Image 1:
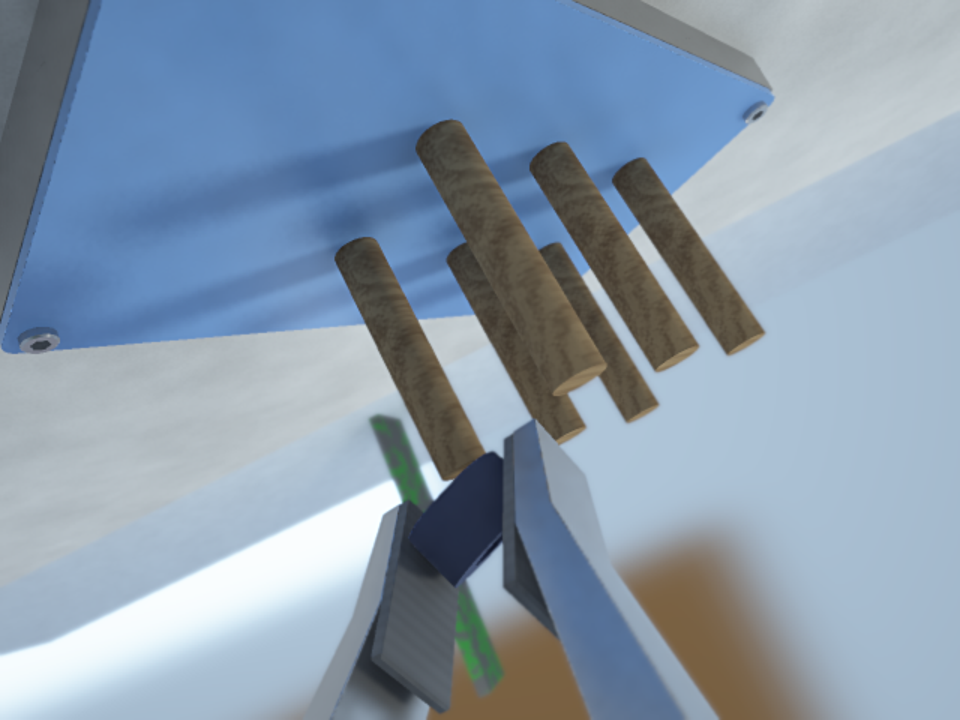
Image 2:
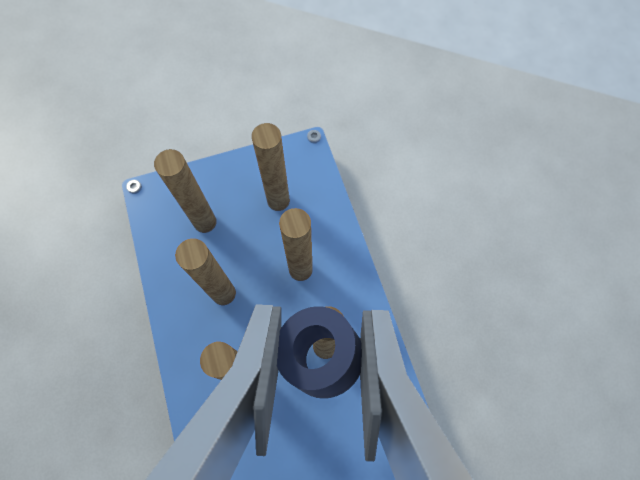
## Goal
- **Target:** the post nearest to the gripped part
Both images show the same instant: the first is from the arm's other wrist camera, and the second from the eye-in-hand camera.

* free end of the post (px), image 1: (465, 469)
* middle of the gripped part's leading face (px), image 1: (452, 495)
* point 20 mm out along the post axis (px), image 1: (511, 562)
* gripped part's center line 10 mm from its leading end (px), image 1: (491, 533)
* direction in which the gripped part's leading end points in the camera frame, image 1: [-0.72, -0.65, 0.25]
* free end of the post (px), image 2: (328, 323)
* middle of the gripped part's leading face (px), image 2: (326, 358)
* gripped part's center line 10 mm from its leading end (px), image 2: (315, 348)
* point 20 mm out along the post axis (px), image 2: (330, 310)
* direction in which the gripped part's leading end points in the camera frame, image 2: [0.28, 0.47, 0.84]
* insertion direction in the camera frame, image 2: [0.00, 0.34, 0.94]
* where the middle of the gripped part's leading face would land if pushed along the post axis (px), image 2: (325, 359)
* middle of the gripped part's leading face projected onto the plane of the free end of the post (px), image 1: (440, 471)
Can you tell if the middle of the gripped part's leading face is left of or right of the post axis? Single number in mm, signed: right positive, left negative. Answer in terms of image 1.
-4.4
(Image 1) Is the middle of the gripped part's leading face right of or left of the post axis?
left
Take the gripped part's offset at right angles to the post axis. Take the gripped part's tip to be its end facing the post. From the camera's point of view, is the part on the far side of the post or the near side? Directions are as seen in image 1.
The near side
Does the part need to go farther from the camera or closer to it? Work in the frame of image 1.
Farther from the camera, by 9.8 mm.
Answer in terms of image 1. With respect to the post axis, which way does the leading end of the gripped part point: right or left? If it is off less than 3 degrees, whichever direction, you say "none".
left
